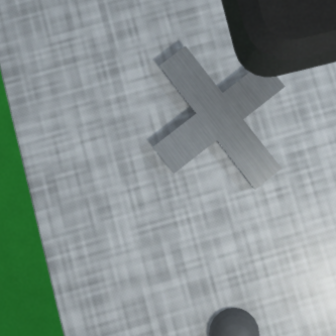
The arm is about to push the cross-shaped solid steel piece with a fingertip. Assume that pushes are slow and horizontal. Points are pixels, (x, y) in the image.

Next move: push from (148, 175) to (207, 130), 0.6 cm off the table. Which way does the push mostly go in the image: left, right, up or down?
right

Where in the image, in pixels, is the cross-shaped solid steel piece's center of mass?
(219, 116)

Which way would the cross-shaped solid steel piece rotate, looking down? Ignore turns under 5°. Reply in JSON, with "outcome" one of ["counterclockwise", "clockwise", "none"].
{"outcome": "none"}
